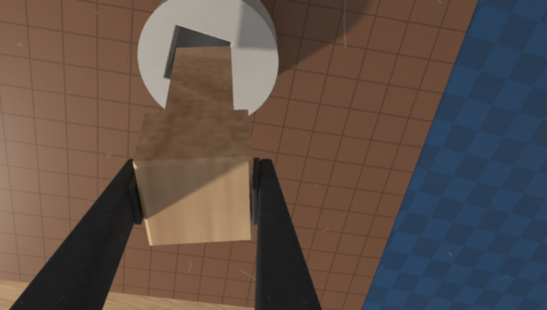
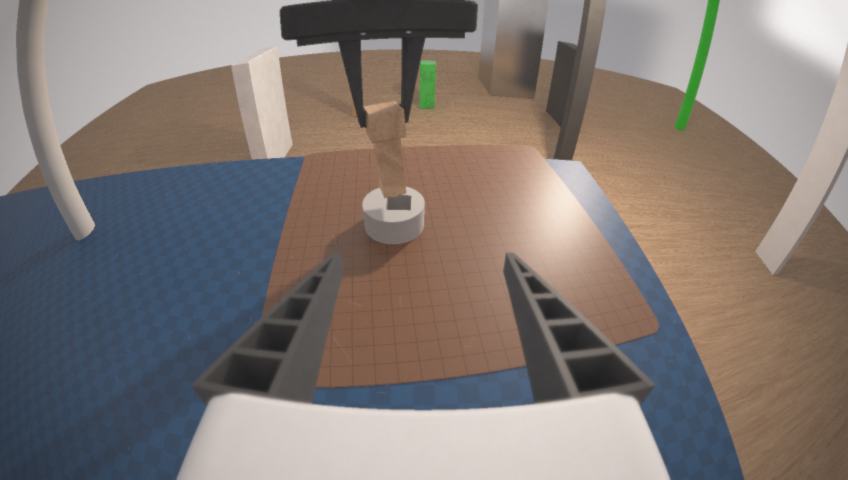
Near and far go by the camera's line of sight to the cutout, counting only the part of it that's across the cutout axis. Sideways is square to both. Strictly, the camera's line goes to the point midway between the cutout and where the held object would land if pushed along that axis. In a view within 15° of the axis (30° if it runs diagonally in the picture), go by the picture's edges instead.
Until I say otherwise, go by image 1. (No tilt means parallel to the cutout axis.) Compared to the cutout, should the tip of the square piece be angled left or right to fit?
Right.
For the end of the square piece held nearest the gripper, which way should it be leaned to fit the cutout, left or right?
left
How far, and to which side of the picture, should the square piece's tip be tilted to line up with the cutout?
6° to the right
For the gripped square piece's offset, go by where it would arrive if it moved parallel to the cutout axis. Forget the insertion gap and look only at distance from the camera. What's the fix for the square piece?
Move it away from the camera.
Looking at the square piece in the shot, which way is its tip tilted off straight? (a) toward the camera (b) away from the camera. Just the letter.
a
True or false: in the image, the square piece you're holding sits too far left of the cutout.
False
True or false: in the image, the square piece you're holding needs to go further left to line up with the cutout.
True
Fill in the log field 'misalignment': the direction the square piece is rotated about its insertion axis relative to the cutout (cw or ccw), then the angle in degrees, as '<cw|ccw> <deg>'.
ccw 18
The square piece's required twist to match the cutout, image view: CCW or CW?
CW
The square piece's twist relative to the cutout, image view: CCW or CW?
CCW
